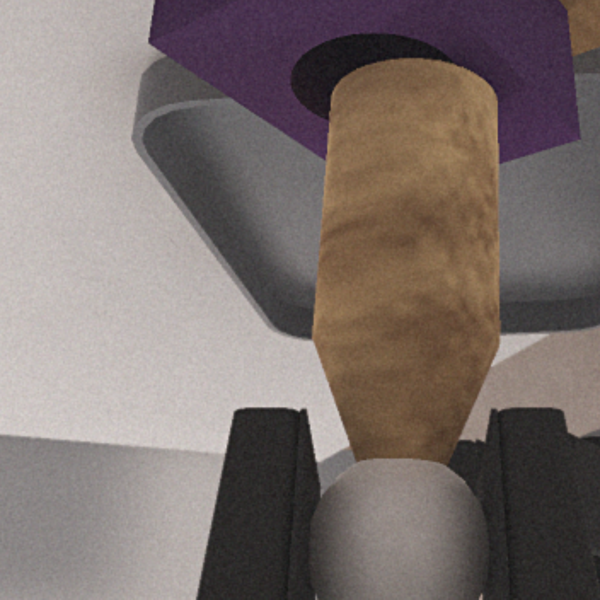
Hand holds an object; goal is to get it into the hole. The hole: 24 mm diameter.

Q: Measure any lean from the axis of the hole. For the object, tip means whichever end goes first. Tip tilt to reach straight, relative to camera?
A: 2° away from the camera.
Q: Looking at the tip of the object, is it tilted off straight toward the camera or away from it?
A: Toward
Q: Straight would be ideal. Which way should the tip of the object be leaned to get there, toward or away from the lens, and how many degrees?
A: Away from the lens, 2°
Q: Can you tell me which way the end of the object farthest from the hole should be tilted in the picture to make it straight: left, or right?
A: Right
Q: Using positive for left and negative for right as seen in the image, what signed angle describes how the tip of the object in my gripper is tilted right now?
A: -2°
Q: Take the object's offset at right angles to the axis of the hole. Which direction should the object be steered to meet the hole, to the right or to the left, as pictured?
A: It should be steered to the left.
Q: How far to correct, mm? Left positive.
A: 5.5 mm
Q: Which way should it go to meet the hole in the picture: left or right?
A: Left
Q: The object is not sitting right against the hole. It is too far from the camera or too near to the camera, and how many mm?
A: Too far from the camera, by 3.0 mm.
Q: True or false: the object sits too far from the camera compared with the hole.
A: True
